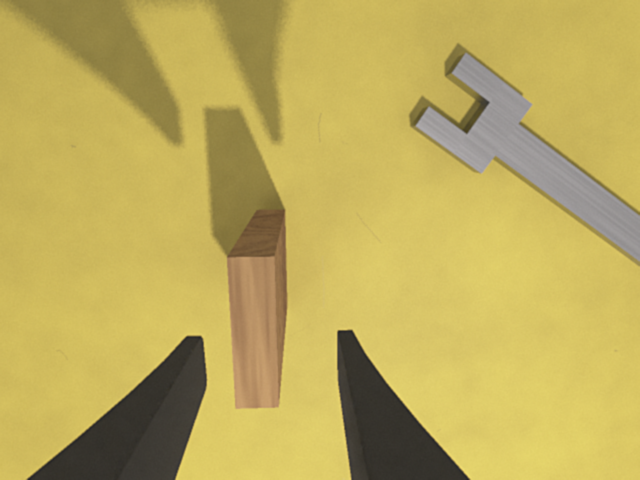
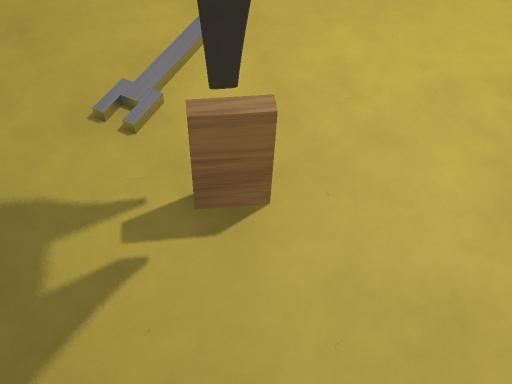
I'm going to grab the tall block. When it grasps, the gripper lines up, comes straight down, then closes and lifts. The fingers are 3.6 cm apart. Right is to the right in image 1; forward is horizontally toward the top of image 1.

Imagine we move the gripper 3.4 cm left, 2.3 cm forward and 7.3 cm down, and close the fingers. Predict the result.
A finger hits the tall block on the way in.
